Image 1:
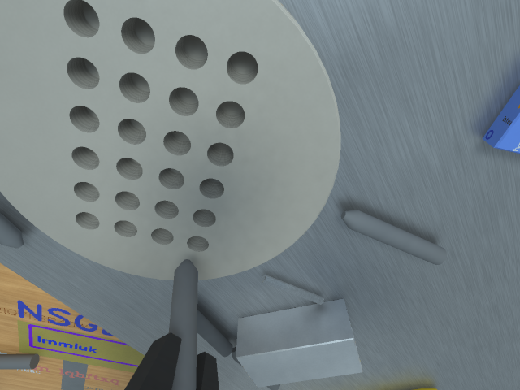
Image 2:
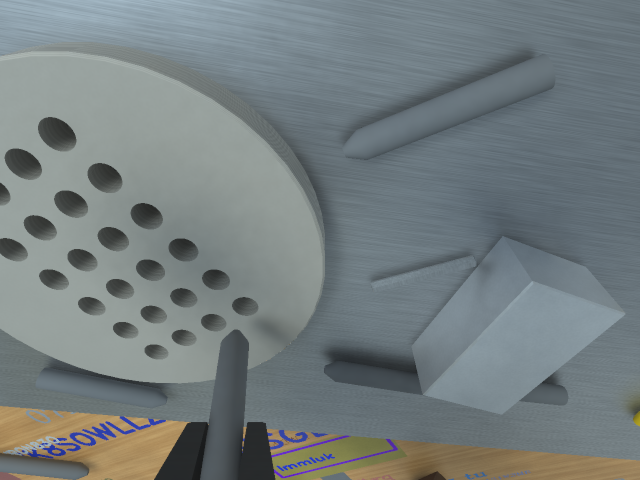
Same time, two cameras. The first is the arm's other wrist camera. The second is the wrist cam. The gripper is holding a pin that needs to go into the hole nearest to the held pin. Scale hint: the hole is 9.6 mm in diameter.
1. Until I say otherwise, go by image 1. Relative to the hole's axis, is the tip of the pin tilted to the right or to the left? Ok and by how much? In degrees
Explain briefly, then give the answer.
Tip at (187, 262)
30 mm back along its center line: (183, 328)
If it were straight, that would be at (170, 328)
The difference has a component of 12.6 px to the right
At about 2.97 px/mm, that's 12.6 / 2.97 = 4.2 mm
Its rear end leans asin(4.2 / 30) = 8° that way, so its tip points to the left
So: 8° left
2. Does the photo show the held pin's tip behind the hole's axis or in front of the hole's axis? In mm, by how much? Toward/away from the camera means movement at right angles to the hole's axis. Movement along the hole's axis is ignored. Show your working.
Image 1: tip at (187, 262), hole at (197, 244)
Image 2: tip at (236, 333), hole at (245, 306)
Let g be the gap along the axis, d the offset away from image 1's camera, and s the offset to the right in image 1
s ≈ -2.7 mm
In image 1 it looks 8.1 mm out along the axis: 0.72 g + 0.7 d + 0.01 s = 8.1
In image 2 it looks -1.1 mm across the axis (right is positive): 0.75 d + 0.66 s = -1.1
Solving: g = 10.4 mm, d = 0.9 mm
So: 0.9 mm behind
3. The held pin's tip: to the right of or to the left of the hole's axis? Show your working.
Tip at (187, 262), hole at (197, 244)
Gap along the axis ≈ 10.5 mm
Pushed straight in, it lands at (191, 244)
Its miss has a component of 6.2 px to the left
Scale that way ≈ 2.28 px/mm
Offset = 6.2 / 2.28 = 2.7 mm
So: Left
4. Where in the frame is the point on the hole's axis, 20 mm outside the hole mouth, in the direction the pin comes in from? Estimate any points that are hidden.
(189, 280)
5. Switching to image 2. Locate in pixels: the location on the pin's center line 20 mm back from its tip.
(231, 379)
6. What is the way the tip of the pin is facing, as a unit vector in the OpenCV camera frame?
[-0.11, -0.50, 0.86]
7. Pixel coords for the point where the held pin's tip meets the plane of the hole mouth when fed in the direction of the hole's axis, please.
(241, 311)
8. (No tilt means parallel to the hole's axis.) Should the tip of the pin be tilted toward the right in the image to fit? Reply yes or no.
yes
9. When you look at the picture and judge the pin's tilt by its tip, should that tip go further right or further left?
The tip should go further right.
